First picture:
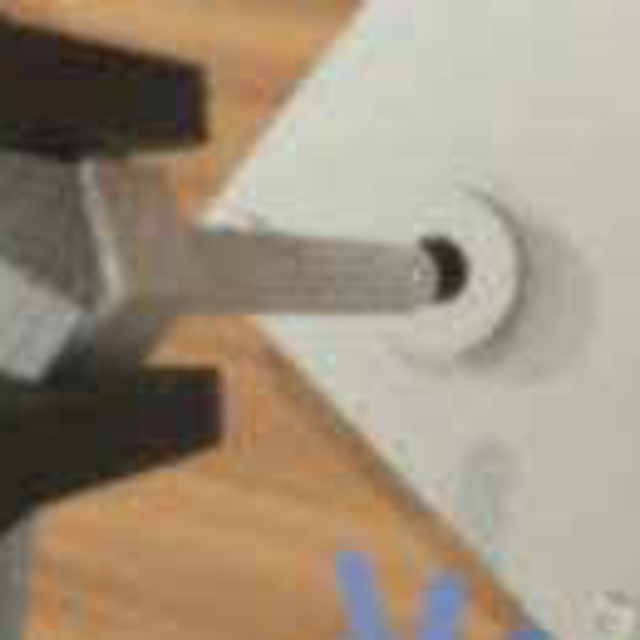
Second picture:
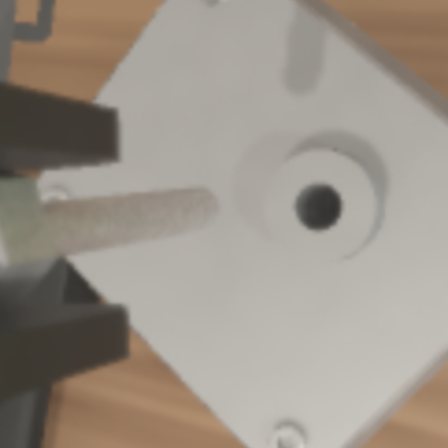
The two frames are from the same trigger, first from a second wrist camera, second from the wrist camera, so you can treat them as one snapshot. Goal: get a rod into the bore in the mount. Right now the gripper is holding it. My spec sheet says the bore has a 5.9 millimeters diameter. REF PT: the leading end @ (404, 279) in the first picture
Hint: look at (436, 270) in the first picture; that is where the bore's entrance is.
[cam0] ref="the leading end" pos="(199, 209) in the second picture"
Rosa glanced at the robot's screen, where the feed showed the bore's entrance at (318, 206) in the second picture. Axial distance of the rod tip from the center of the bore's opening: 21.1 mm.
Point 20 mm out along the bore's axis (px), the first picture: (332, 275)
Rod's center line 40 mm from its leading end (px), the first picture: (68, 263)
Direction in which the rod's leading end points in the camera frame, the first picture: [0.56, 0.01, 0.83]
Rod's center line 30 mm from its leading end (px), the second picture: (47, 230)
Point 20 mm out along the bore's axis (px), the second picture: (256, 210)
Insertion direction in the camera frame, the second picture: [0.54, -0.06, 0.84]
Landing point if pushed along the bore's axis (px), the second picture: (270, 205)
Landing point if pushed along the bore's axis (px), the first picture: (505, 273)
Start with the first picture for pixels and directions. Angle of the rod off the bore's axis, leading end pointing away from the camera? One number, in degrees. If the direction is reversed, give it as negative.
0
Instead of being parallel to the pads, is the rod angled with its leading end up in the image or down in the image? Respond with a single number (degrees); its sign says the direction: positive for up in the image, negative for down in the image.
-3
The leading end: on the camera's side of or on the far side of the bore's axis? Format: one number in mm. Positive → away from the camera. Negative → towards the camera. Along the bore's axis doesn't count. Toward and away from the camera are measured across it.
-6.0
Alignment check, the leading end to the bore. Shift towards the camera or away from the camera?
Away
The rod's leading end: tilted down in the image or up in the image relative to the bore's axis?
Down
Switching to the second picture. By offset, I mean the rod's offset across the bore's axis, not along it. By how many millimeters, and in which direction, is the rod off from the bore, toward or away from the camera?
6.0 mm away from the camera
